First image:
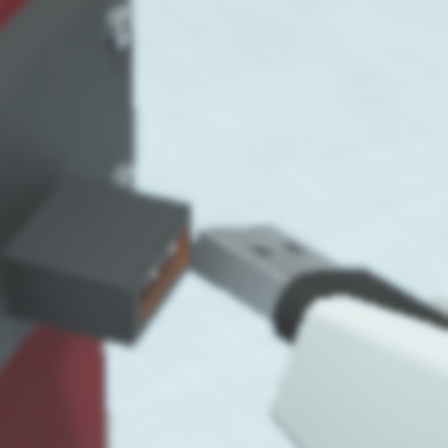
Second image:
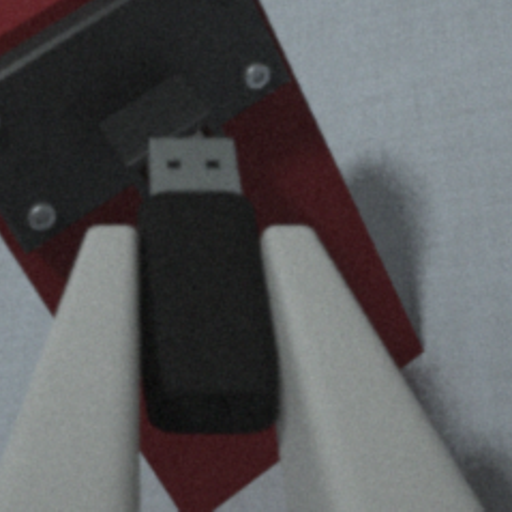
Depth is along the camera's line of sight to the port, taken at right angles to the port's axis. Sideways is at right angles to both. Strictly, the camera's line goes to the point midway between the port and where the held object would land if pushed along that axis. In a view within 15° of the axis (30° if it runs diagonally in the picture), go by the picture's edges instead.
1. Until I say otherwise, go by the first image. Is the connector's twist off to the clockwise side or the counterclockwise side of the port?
clockwise

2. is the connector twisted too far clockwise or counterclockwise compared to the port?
clockwise

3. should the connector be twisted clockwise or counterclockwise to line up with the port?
counterclockwise

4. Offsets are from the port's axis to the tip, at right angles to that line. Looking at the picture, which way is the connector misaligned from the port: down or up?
Up

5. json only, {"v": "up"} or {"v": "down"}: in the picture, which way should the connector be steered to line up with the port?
{"v": "down"}

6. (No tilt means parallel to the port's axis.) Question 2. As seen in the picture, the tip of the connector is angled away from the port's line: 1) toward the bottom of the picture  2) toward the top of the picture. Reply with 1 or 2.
2

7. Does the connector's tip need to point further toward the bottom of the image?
Yes

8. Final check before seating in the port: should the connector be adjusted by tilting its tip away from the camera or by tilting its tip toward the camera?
It should be adjusted by tilting its tip 16° toward the camera.

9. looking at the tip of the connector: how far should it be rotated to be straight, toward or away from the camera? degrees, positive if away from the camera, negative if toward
-16°

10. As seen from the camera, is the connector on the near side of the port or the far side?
near
